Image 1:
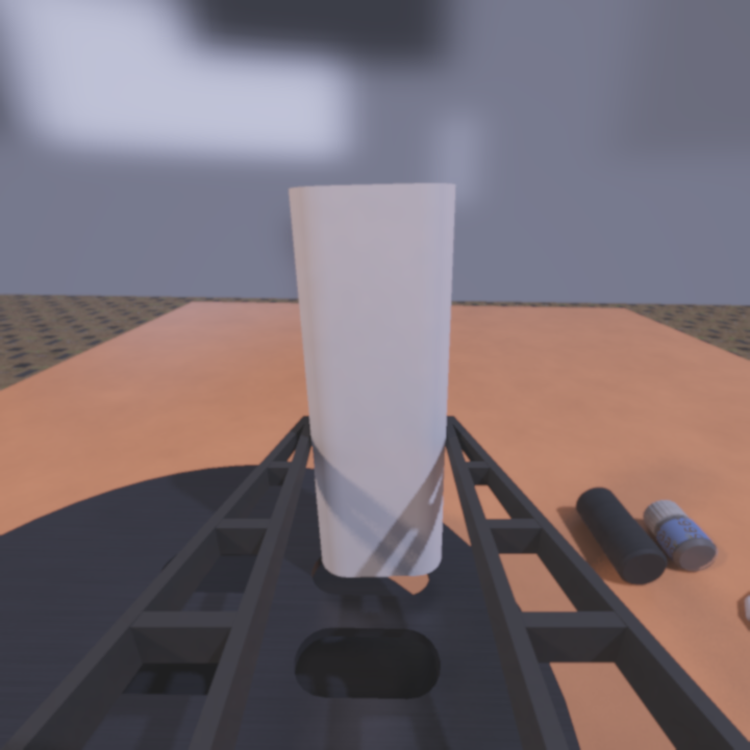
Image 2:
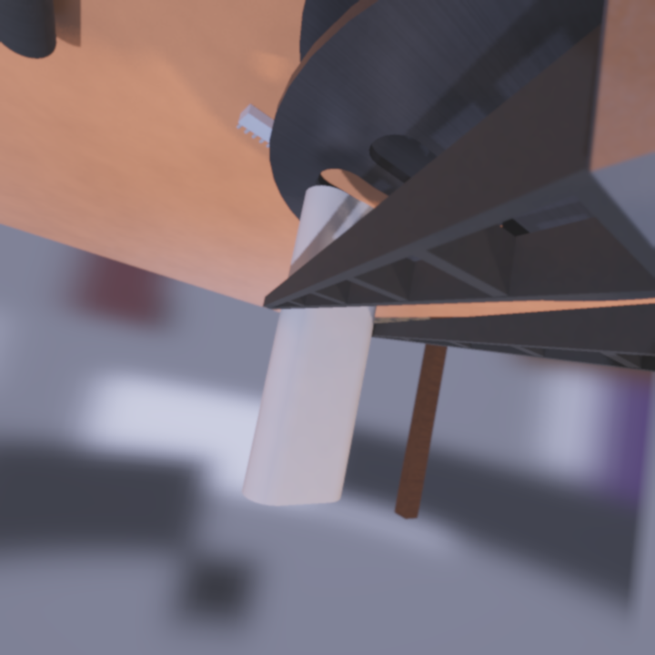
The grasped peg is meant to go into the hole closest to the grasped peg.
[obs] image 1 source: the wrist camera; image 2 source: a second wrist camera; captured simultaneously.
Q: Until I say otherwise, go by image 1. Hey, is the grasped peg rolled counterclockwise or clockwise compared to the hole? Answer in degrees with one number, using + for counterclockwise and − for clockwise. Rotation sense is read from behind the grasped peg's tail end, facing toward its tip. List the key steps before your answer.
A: Across its tip, its midline runs from (323, 555) to (440, 552)
Matched to the hole, that would run from (323, 554) to (440, 553)
So it's rolled about 1° counterclockwise
Answer: +1
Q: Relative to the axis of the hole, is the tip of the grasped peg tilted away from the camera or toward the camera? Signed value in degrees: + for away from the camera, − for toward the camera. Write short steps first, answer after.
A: If it were straight, the grasped peg would be seen about 45° from end-on
It's seen about 46° from end-on
Its tail end leans 46 - 45 = 1° away from the camera, so its tip points toward the camera
Answer: -1
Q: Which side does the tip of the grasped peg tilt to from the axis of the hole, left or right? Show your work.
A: Tip at (381, 554)
50 mm back along its center line: (378, 426)
If it were straight, that would be at (383, 428)
The difference has a component of 5.3 px left
At about 3.26 px/mm, that's 5.3 / 3.26 = 1.6 mm
Its tail end leans asin(1.6 / 50) = 2° that way, so its tip points right
Answer: right
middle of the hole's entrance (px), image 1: (370, 571)
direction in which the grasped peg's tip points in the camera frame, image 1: [0.02, 0.93, 0.36]
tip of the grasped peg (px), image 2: (350, 209)
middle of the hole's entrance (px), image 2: (361, 195)
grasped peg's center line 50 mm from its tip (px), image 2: (327, 325)
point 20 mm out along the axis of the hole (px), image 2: (352, 239)
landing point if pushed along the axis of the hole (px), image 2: (354, 191)
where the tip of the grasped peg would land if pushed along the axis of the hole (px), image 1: (381, 571)
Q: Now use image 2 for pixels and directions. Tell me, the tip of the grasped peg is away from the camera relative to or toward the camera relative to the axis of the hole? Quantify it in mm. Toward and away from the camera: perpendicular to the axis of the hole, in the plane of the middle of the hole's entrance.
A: toward, 2.1 mm
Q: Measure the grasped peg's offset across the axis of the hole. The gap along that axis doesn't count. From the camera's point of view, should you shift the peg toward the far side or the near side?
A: The far side
